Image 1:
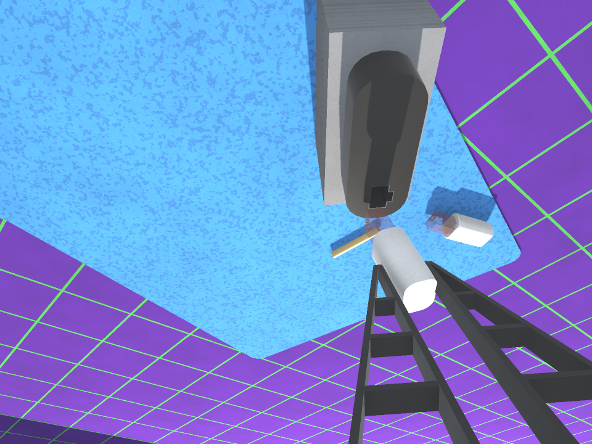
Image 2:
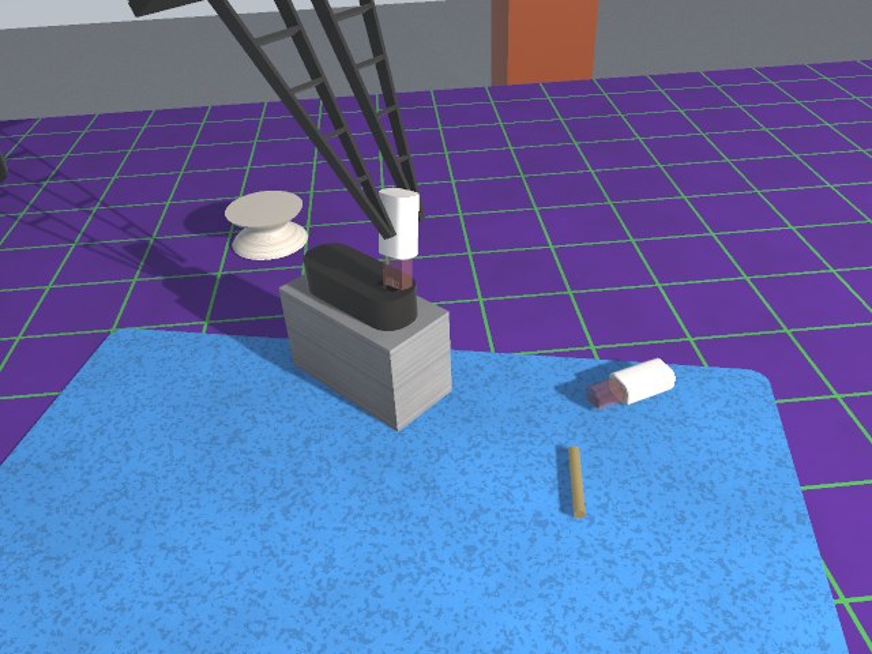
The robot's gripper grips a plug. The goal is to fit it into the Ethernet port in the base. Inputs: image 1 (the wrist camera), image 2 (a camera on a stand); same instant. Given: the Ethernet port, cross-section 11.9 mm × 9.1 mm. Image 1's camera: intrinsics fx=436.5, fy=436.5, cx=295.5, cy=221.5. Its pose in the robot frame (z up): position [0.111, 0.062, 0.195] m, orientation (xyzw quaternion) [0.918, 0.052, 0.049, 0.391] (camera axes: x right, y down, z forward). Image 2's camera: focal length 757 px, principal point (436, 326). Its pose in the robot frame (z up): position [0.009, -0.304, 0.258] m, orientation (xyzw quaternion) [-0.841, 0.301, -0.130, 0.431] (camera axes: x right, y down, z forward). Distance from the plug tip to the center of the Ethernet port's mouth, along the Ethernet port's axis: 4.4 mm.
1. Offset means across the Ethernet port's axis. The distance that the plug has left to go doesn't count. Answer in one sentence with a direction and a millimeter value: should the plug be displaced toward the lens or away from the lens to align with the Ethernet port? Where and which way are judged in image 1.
It should be displaced 7.1 mm toward the lens.

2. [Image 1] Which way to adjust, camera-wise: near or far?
Near.

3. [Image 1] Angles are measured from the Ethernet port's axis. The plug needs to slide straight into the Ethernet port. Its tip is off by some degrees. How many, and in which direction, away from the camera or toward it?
2 degrees, away from the camera.

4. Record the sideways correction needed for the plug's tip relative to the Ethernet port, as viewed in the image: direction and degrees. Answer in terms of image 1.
Right, 13°

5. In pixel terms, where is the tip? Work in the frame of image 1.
(372, 218)

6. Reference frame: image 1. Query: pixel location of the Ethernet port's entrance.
(378, 197)

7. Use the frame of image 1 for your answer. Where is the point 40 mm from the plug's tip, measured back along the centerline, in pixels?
(415, 290)

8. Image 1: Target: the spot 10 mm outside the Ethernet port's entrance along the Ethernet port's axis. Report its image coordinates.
(383, 214)

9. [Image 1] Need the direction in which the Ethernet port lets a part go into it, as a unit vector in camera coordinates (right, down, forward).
[-0.05, -0.72, 0.69]

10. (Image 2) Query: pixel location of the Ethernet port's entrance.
(389, 284)

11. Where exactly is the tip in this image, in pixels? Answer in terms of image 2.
(397, 285)

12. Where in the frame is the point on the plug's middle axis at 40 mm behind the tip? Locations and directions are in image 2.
(398, 198)

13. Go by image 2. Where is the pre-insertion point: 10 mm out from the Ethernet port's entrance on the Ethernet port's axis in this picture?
(387, 266)

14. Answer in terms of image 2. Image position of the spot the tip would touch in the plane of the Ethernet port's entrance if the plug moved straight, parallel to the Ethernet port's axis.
(398, 293)

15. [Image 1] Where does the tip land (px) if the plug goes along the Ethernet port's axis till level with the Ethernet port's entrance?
(370, 211)
